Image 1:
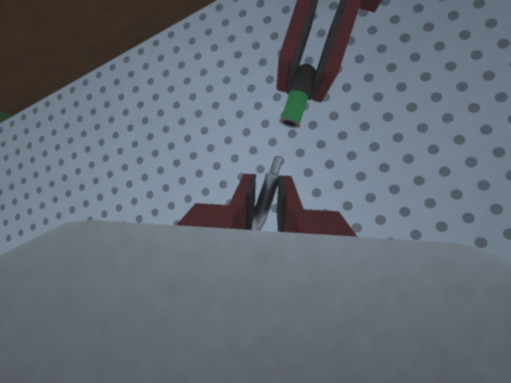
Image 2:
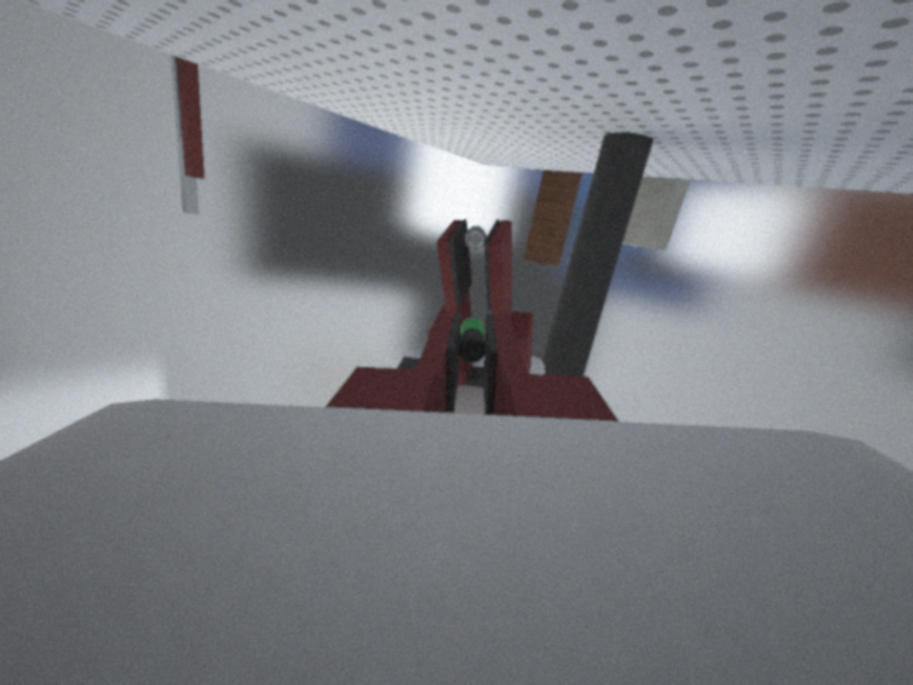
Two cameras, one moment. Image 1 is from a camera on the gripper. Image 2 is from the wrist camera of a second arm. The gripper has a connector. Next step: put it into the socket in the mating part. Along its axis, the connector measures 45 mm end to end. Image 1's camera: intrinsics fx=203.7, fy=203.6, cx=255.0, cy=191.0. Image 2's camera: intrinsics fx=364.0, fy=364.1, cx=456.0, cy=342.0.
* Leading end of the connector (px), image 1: [279, 156]
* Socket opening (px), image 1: [289, 123]
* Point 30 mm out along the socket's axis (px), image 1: [267, 191]
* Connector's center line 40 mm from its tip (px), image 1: [257, 222]
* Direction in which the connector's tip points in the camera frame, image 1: [0.31, -0.95, 0.00]
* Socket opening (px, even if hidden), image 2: [472, 329]
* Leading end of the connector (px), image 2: [476, 240]
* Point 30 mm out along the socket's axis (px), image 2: [473, 309]
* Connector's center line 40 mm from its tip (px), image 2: [476, 234]
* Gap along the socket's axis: 8.6 mm
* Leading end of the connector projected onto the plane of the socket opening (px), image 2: [476, 242]
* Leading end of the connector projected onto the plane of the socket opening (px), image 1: [283, 142]
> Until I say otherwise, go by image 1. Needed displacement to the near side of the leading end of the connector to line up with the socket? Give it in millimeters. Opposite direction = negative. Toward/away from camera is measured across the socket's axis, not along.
31.5
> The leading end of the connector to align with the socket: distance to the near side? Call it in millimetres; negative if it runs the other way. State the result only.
31.5
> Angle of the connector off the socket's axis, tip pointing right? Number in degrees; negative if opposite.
0
